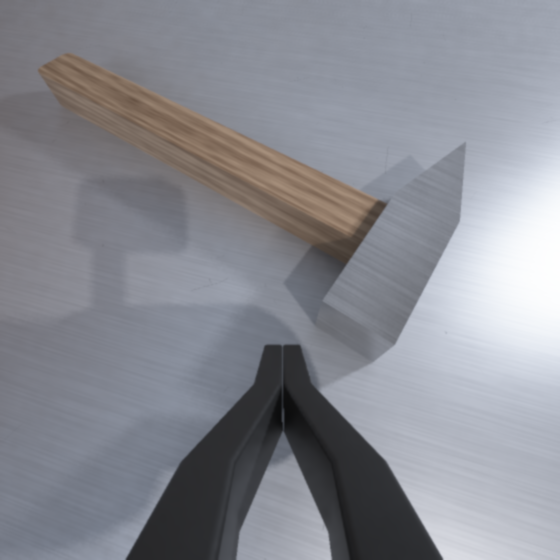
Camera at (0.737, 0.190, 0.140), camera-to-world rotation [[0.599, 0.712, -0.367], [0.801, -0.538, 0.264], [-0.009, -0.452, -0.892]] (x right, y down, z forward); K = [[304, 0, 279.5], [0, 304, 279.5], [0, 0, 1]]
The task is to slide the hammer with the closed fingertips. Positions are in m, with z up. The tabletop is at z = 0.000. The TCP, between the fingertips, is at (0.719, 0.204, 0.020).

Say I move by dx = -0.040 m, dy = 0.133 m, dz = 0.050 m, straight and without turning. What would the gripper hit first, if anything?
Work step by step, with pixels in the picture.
Path of the gripper's tip: (282, 366) to (485, 56)
Height above the table: 0.020 m to 0.071 m
After 0.024 m, a finger hits the hammer at (334, 308).
Answer: The hammer
